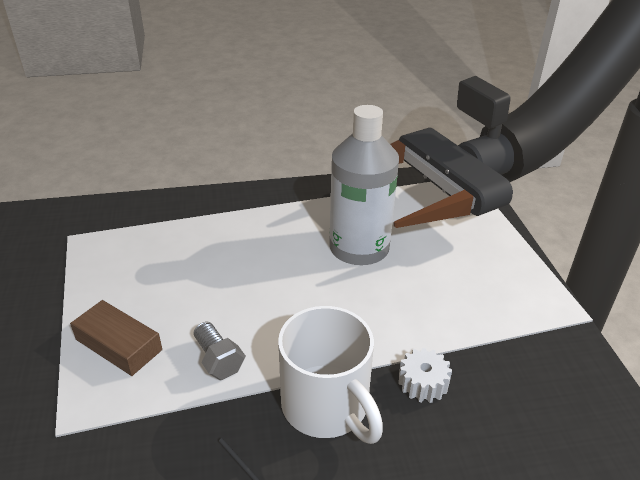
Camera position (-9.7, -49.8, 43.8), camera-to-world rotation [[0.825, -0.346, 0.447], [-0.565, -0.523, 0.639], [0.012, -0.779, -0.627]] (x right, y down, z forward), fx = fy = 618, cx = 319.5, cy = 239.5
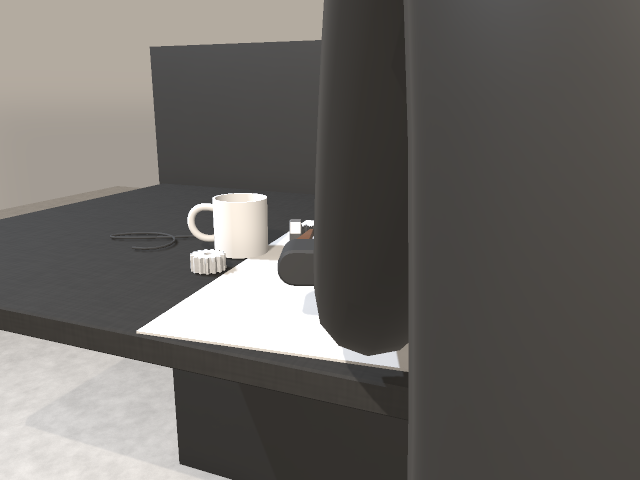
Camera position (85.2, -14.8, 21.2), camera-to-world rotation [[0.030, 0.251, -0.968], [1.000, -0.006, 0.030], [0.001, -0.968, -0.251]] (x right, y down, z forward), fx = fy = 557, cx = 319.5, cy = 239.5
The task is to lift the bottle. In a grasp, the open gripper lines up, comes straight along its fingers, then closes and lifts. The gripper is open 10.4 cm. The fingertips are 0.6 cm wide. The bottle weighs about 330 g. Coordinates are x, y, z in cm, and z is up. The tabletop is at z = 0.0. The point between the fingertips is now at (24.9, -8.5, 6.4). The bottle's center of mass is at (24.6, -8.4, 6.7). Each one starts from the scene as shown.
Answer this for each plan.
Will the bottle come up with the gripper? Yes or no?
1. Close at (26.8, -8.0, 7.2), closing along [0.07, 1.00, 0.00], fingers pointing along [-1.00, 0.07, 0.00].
No
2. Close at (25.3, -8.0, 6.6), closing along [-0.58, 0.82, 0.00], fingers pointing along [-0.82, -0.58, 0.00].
Yes
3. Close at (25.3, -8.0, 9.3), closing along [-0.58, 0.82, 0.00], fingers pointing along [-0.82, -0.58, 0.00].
Yes
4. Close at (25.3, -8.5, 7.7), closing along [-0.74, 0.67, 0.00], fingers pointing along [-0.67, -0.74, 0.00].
Yes
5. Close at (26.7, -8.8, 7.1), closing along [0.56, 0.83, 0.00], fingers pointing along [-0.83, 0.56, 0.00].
No
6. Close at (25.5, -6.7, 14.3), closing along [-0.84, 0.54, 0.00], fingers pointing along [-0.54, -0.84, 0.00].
No
